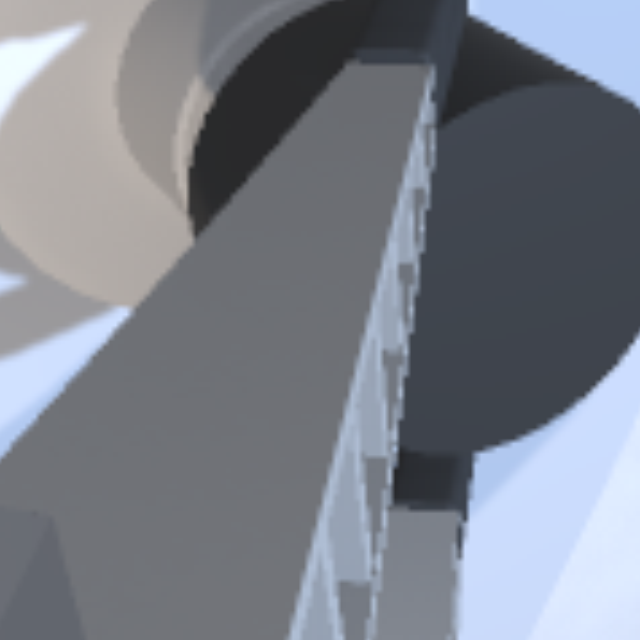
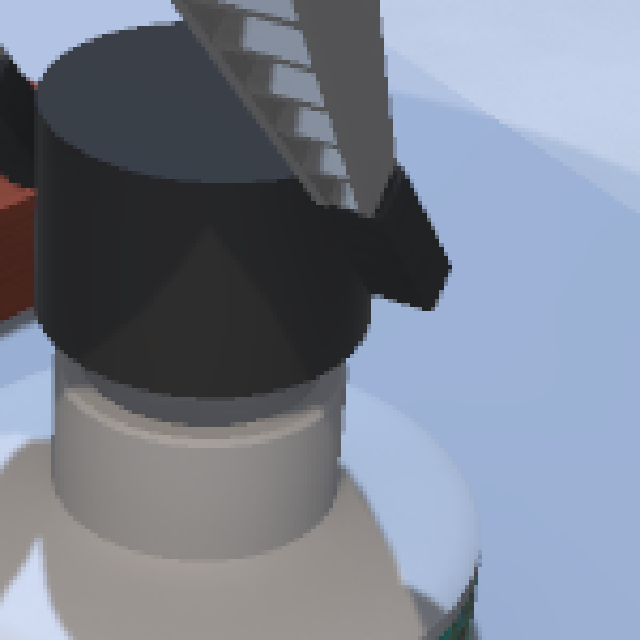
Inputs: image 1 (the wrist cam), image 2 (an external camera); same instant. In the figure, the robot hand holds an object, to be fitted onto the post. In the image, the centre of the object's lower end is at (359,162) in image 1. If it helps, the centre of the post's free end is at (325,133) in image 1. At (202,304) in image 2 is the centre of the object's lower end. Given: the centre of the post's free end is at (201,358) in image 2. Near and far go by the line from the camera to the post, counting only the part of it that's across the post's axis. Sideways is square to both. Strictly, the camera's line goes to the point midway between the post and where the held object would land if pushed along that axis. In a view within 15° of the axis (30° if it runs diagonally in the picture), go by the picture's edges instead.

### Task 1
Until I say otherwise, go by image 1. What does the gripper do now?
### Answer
It's lined up and straight, so push it straight on.
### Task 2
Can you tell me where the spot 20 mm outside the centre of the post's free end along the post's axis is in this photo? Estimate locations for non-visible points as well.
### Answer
(419,204)
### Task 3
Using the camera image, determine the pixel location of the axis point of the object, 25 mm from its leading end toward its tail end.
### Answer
(489,258)
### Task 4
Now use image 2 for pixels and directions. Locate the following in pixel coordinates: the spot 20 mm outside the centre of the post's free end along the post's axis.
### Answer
(208,223)
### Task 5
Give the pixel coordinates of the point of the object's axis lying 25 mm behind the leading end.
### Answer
(211,130)
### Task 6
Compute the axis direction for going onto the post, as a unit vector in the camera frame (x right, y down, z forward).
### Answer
[-0.05, 0.88, 0.48]
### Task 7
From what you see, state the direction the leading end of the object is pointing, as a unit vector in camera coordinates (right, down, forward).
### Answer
[-0.04, 0.88, 0.48]
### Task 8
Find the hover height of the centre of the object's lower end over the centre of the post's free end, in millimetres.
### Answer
8.2 mm
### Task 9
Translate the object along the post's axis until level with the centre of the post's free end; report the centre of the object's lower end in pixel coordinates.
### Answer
(199,359)
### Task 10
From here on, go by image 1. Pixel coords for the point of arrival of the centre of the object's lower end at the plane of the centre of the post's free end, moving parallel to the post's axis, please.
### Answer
(322,134)
